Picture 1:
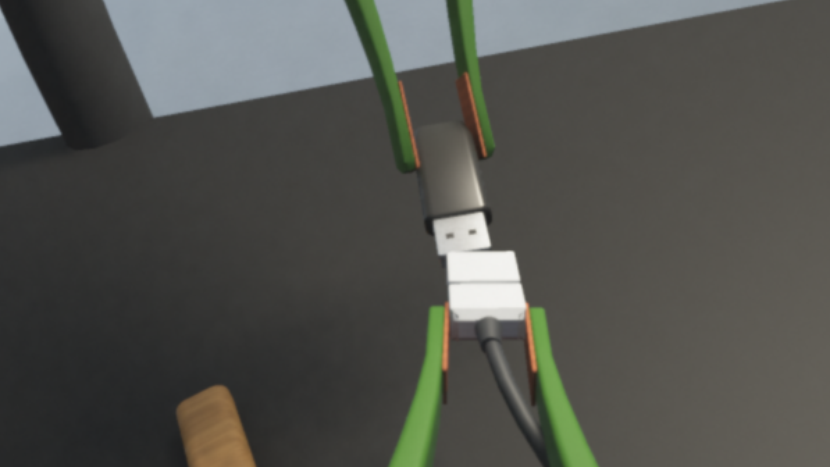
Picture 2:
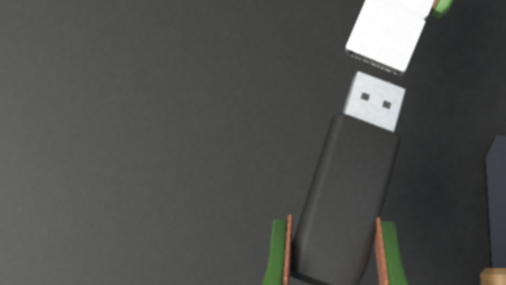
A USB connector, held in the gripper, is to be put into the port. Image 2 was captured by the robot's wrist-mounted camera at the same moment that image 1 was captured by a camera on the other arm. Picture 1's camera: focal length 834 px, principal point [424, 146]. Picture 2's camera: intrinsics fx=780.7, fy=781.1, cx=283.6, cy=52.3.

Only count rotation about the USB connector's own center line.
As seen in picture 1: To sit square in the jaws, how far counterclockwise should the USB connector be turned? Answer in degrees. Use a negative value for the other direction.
-13

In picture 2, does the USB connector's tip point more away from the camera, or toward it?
Away

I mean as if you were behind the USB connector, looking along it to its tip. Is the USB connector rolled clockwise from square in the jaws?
Yes
